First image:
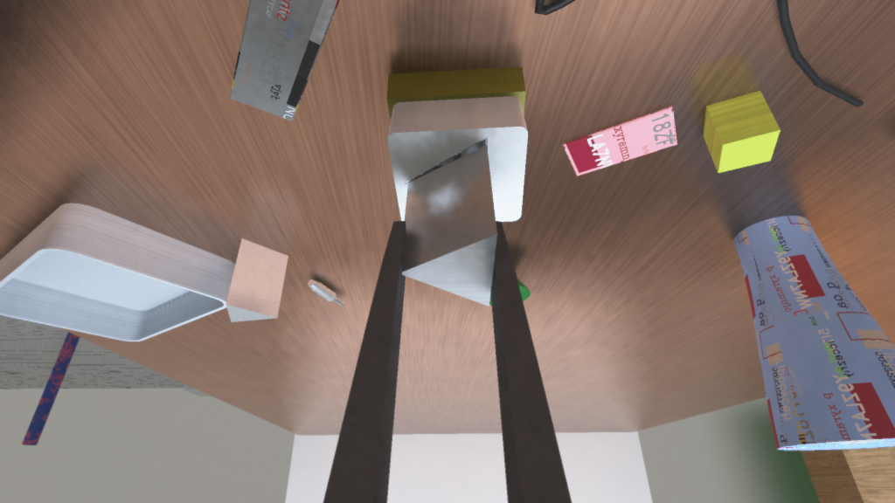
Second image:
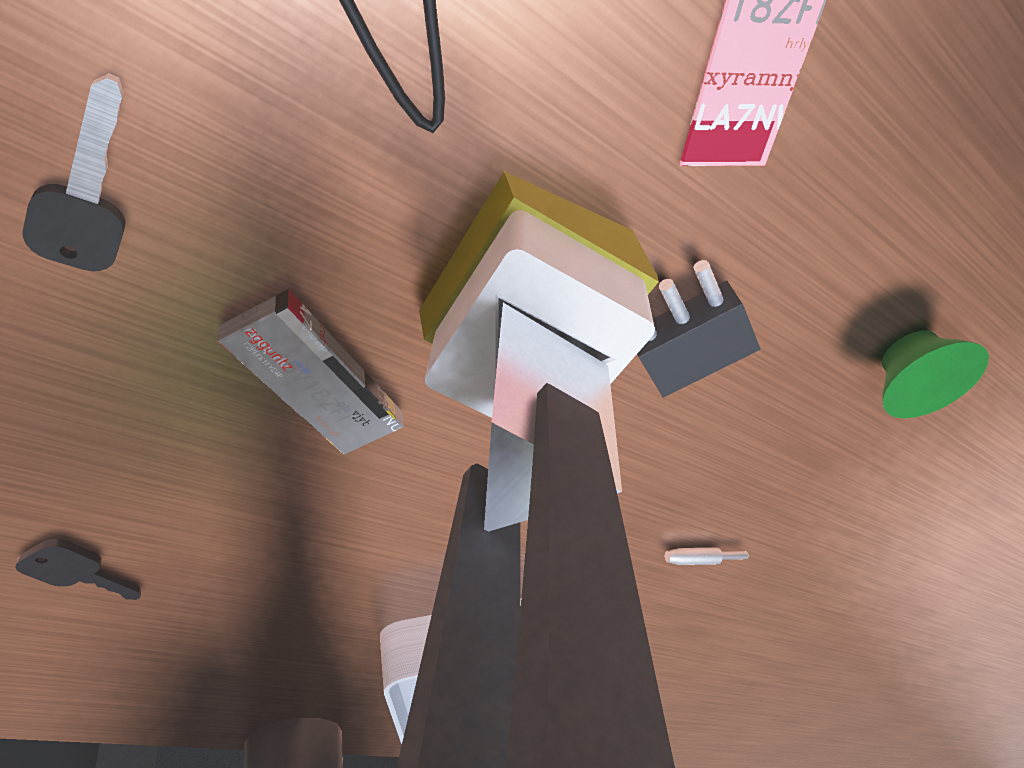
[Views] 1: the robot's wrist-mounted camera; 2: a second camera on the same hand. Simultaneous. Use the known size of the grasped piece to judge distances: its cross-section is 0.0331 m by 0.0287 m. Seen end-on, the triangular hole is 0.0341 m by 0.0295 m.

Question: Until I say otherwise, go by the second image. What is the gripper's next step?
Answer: Twist the grasped piece 3° anticlockwise, as seen from its rear end. Then guide it straight in.
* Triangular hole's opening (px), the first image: (459, 180)
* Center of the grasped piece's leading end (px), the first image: (458, 183)
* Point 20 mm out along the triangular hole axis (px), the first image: (460, 215)
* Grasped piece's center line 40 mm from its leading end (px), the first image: (461, 260)
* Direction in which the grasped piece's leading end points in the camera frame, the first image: [0.00, -0.72, 0.70]
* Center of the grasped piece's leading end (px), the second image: (535, 359)
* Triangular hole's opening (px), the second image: (535, 356)
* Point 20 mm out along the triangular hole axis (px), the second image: (534, 404)
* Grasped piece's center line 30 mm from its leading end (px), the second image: (533, 436)
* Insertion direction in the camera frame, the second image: [0.04, -0.61, 0.79]
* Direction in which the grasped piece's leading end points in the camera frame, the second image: [0.04, -0.61, 0.79]
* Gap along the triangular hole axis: 1.2 mm
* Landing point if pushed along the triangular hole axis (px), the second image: (535, 357)
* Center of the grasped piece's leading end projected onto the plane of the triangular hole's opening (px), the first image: (458, 181)

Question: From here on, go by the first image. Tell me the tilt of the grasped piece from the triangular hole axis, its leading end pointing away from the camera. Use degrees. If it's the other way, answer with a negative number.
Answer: 0
